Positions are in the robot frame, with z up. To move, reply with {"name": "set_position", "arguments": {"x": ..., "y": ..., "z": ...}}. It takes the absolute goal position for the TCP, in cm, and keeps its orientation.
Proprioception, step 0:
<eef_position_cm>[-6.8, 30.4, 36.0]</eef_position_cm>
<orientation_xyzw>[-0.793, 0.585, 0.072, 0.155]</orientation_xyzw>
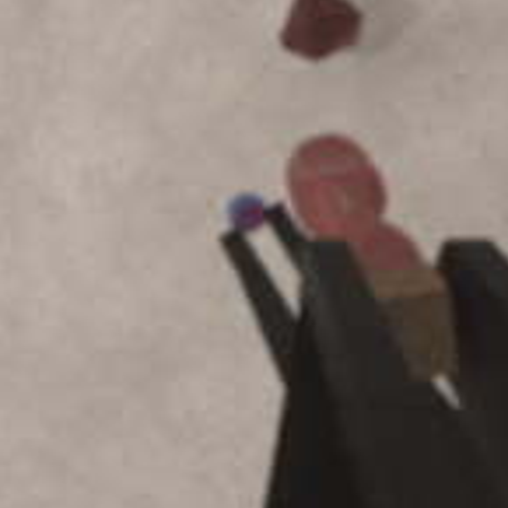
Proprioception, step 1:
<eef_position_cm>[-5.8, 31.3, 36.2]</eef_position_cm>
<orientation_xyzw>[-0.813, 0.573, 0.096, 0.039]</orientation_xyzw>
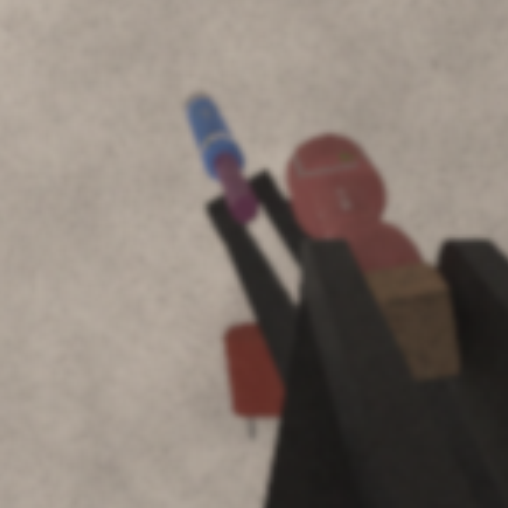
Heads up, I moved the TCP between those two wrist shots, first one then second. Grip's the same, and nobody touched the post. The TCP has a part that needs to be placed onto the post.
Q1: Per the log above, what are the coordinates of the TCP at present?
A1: [-5.8, 31.3, 36.2]

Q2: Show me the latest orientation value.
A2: [-0.813, 0.573, 0.096, 0.039]

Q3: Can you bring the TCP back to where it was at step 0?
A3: {"name": "set_position", "arguments": {"x": -6.8, "y": 30.4, "z": 36.0}}
